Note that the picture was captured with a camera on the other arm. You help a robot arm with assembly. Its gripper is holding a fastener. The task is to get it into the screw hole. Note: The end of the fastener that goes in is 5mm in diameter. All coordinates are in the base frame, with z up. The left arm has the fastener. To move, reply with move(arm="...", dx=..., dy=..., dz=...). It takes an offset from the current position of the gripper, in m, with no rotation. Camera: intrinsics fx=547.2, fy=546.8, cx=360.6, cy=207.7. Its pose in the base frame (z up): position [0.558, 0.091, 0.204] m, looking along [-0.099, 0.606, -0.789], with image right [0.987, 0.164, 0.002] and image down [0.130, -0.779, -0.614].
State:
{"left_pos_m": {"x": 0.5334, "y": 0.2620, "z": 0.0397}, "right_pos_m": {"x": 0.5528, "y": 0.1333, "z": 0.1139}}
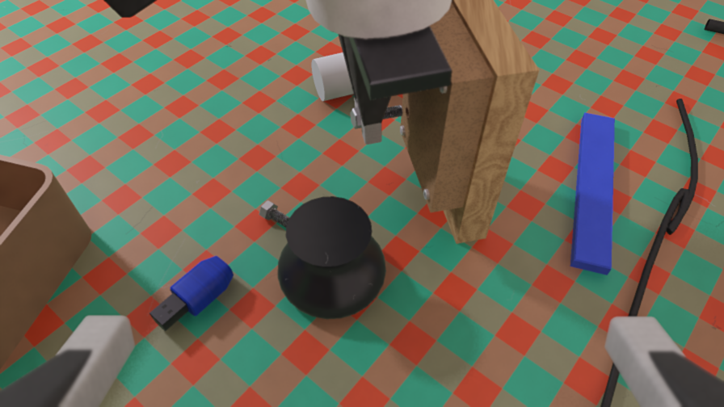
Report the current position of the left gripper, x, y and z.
{"x": 0.5334, "y": 0.2620, "z": 0.0397}

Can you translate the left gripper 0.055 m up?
move(arm="left", dx=0.0000, dy=0.0000, dz=0.0550)
